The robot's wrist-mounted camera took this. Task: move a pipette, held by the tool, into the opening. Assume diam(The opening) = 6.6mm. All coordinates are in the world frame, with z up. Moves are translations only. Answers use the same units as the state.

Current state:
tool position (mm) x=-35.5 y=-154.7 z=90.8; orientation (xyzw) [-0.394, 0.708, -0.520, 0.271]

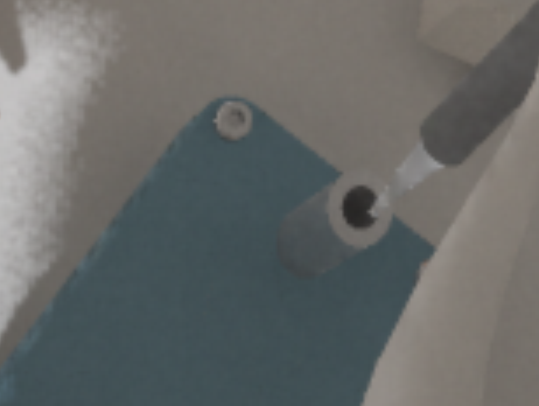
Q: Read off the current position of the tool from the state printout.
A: x=-35.5 y=-154.7 z=90.8
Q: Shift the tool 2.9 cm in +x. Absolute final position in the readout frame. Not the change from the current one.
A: x=-6.5 y=-154.7 z=90.8
